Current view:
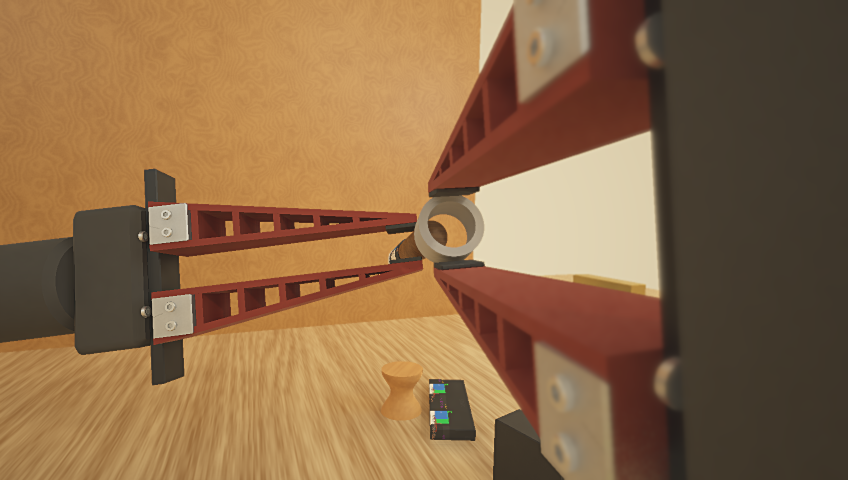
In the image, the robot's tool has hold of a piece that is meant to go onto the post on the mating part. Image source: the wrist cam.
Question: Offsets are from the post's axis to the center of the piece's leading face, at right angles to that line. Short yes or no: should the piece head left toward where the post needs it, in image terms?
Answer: Yes

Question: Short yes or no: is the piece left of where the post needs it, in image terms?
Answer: No

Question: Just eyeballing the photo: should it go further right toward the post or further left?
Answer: It should go further left.

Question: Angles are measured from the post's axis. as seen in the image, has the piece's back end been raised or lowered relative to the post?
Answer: it's been raised.
